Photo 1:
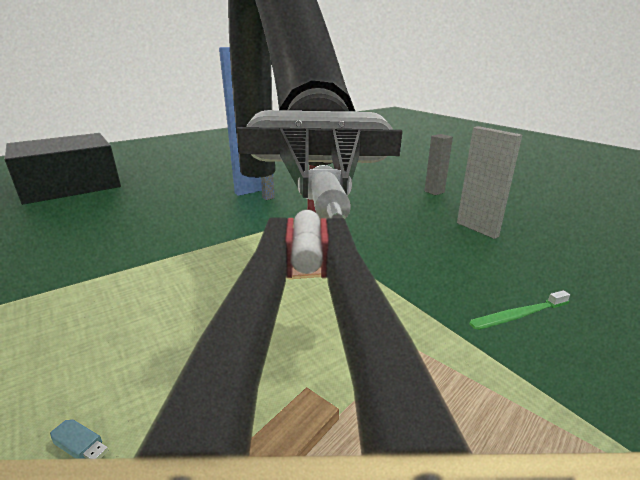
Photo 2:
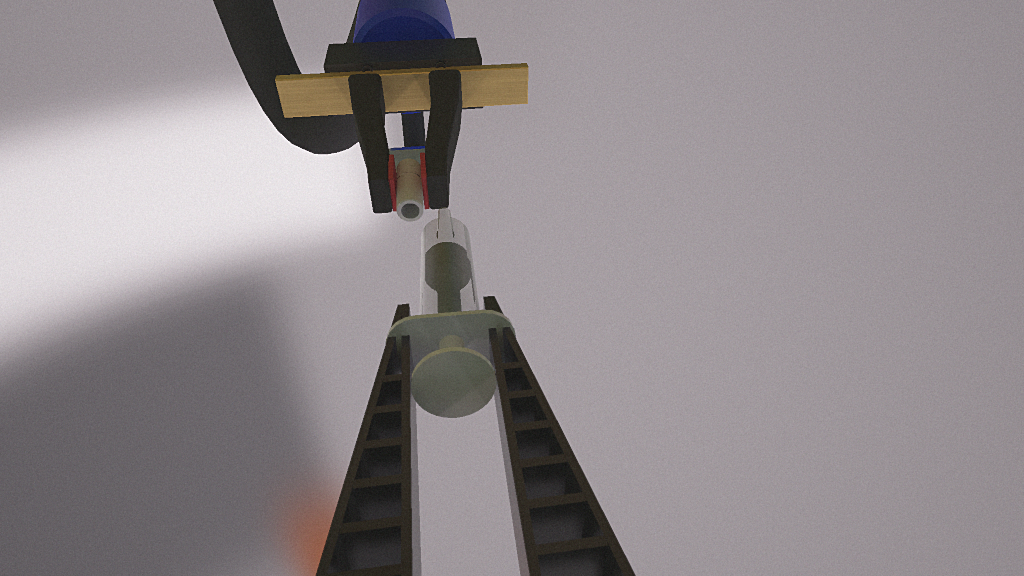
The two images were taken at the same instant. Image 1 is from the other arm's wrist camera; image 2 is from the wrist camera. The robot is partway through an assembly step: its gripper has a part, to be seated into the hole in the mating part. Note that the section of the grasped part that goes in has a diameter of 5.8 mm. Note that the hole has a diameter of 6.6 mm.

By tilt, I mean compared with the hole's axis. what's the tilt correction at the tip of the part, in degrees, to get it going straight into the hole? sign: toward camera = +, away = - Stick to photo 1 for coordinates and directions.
-10°
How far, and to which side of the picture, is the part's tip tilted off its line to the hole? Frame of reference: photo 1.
2° to the right
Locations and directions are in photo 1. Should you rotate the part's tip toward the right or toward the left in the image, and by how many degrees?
Toward the left, 2°
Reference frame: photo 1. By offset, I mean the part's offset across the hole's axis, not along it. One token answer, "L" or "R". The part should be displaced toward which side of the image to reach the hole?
L
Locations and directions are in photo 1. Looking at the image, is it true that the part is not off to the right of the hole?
No
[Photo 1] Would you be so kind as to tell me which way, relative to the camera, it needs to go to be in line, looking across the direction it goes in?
Toward the camera
